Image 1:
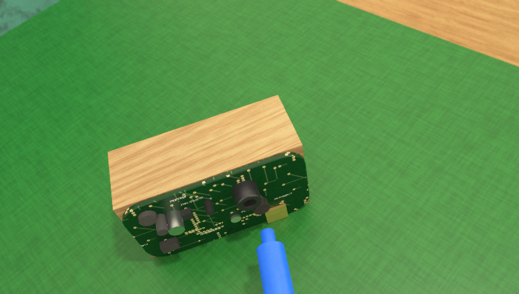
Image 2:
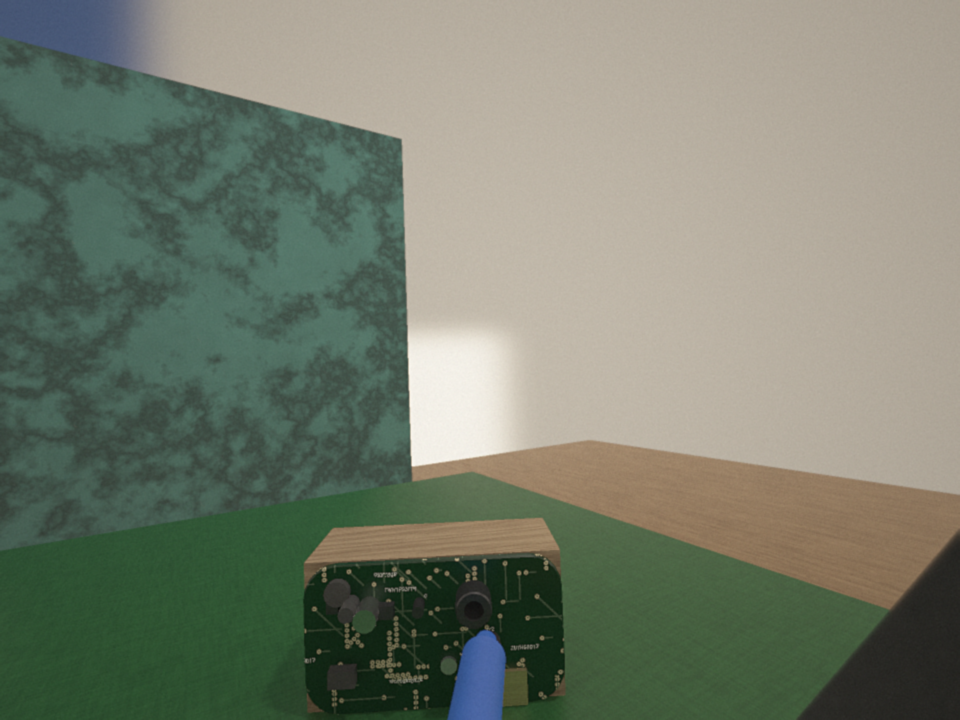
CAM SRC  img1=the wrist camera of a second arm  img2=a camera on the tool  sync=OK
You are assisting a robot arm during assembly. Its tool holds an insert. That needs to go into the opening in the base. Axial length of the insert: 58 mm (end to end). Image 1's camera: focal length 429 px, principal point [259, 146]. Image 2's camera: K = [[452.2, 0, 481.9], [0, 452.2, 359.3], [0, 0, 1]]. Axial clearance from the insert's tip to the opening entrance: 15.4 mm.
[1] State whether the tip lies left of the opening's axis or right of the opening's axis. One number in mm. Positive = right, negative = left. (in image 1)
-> 3.0
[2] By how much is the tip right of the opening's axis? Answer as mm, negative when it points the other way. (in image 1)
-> 3.0
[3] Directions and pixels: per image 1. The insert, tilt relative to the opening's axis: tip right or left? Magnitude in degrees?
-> 8 deg right
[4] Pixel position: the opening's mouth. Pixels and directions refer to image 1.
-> [249, 203]
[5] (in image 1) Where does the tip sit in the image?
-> [267, 231]
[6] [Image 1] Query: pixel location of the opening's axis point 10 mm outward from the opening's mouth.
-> [256, 222]
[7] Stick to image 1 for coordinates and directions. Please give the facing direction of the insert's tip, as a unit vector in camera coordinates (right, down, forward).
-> [-0.16, -0.76, 0.63]
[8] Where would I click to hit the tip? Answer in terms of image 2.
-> [486, 640]
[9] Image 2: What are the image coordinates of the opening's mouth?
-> [473, 611]
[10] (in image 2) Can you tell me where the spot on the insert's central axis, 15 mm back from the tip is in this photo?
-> [480, 677]
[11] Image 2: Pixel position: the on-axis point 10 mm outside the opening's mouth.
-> [474, 629]
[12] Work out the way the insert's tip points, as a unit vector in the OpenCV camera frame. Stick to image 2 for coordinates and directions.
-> [0.09, 0.03, 1.00]
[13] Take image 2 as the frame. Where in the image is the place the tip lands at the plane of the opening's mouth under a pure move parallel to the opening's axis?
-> [483, 610]
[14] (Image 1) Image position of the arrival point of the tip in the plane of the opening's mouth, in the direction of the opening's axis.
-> [256, 201]
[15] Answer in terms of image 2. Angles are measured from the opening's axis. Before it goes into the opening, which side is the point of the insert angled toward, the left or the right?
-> It's angled toward the right.
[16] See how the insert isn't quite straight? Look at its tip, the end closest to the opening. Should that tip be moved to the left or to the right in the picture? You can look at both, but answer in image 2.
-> Left
